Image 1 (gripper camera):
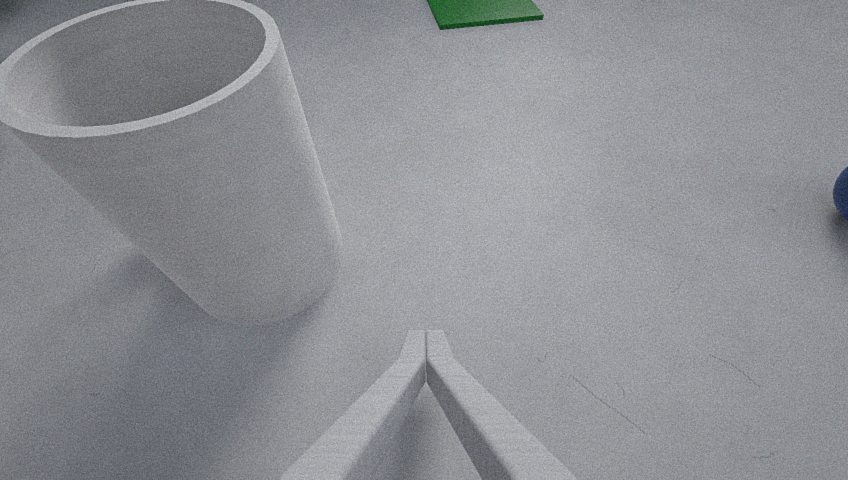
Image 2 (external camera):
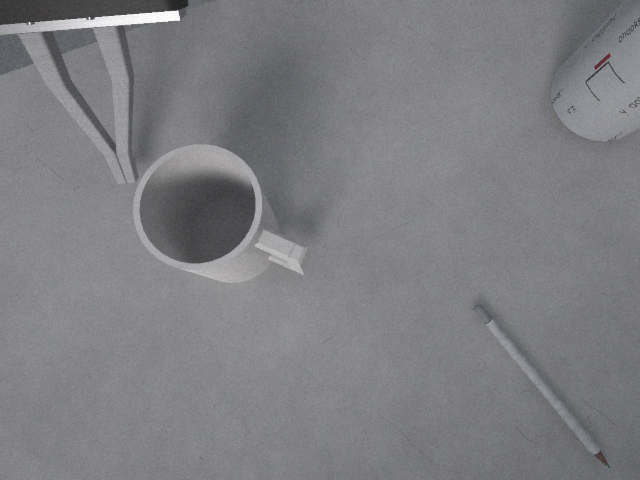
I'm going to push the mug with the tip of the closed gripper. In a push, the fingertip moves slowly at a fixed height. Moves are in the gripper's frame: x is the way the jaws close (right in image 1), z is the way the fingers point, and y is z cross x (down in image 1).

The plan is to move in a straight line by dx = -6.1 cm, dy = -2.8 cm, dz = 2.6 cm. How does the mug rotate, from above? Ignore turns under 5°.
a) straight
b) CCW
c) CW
a
